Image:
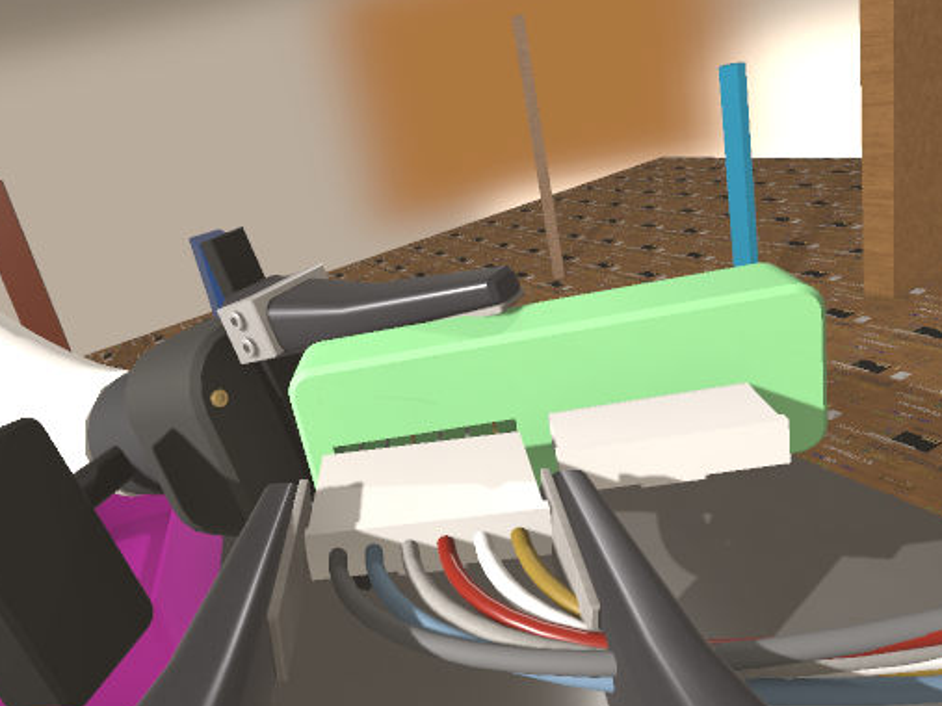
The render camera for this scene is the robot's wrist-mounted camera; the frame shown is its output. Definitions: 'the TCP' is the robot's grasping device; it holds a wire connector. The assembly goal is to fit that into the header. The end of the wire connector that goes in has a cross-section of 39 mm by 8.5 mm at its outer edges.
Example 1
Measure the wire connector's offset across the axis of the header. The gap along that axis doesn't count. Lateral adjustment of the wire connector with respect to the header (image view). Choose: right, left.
Right

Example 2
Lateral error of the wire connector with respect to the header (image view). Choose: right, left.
Left

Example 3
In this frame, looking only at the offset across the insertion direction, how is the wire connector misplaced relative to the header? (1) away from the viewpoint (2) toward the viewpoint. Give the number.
2

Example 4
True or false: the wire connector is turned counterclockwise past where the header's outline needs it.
False

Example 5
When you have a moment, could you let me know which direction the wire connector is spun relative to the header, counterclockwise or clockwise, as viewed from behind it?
Clockwise

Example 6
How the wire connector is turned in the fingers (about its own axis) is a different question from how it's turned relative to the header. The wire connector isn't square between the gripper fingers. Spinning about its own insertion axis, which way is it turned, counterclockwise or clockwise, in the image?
counterclockwise

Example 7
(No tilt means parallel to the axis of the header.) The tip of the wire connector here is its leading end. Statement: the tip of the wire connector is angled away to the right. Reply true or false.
false

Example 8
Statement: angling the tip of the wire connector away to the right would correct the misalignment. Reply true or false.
true

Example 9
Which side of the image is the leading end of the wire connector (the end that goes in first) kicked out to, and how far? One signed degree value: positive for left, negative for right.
3°
